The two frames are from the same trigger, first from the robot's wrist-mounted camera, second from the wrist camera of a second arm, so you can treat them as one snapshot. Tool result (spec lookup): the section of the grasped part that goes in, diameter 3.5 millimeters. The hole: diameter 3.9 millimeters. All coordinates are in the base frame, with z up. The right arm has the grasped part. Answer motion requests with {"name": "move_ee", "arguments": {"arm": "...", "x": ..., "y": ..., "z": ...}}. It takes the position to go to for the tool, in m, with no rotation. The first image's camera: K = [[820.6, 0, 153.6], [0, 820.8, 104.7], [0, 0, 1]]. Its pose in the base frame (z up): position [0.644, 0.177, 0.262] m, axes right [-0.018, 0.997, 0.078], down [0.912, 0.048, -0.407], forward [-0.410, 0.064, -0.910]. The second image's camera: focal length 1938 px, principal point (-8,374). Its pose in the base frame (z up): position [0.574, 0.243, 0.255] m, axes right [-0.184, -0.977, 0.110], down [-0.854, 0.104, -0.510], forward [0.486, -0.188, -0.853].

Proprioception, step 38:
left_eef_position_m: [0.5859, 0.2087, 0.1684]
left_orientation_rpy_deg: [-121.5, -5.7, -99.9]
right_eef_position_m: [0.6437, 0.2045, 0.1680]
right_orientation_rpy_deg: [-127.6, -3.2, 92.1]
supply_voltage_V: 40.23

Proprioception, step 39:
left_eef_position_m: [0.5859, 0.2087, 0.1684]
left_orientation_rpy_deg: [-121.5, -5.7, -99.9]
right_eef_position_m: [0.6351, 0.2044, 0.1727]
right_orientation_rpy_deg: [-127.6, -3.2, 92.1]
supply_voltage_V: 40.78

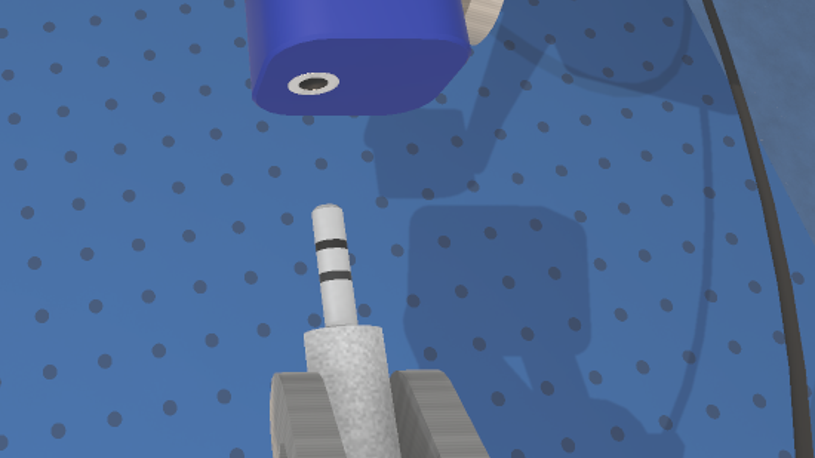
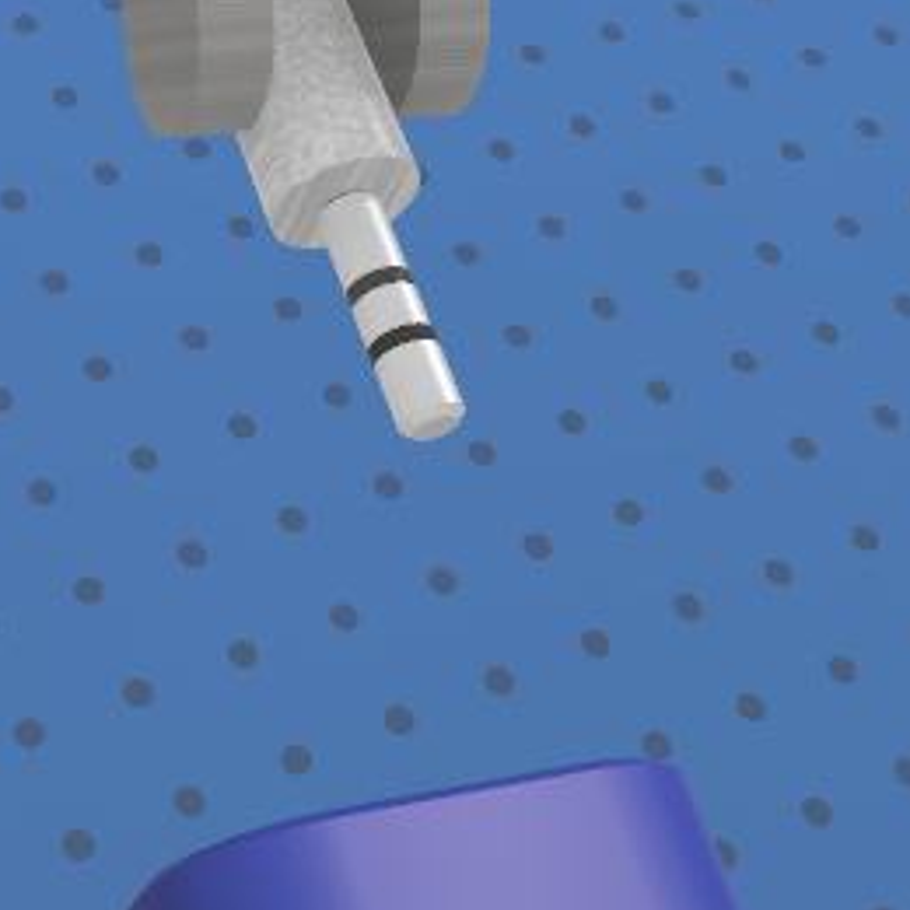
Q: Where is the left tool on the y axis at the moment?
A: 0.2087 m

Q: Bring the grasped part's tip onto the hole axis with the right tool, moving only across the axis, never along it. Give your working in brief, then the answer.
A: Now at [0.6351, 0.2044, 0.1727]
Move by [0.0000, 0.0023, -0.0072]
x: 0.6351 + 0.0000 = 0.6351
y: 0.2044 + 0.0023 = 0.2067
z: 0.1727 - 0.0072 = 0.1655
Final answer: {"name": "move_ee", "arguments": {"arm": "right", "x": 0.6351, "y": 0.2067, "z": 0.1655}}

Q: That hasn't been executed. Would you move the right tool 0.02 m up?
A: {"name": "move_ee", "arguments": {"arm": "right", "x": 0.6351, "y": 0.2044, "z": 0.1927}}
